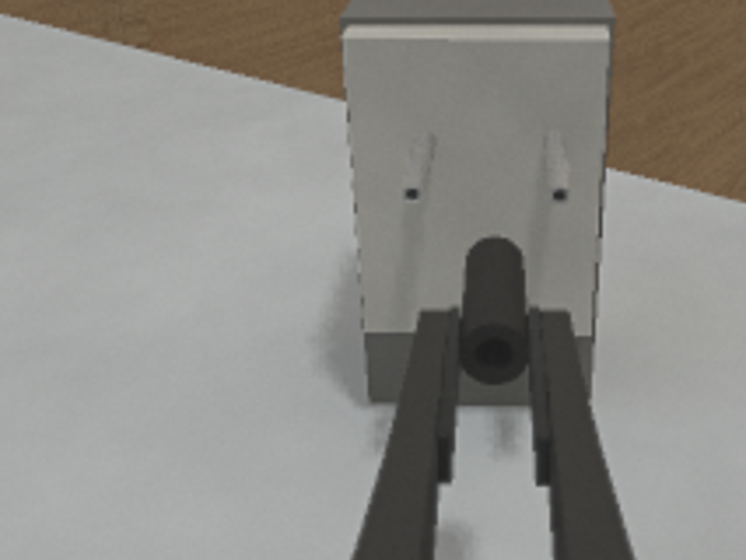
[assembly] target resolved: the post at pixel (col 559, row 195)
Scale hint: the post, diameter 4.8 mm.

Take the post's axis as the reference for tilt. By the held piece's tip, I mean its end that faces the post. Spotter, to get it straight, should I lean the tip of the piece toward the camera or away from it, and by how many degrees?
Toward the camera, 3°
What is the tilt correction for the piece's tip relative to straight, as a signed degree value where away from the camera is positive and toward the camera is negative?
-3°
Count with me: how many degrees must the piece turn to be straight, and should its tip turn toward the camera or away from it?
3 degrees, toward the camera.
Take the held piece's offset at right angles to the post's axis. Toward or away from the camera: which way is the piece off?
Away from the camera
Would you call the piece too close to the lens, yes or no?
No
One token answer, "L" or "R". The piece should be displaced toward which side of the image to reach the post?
R
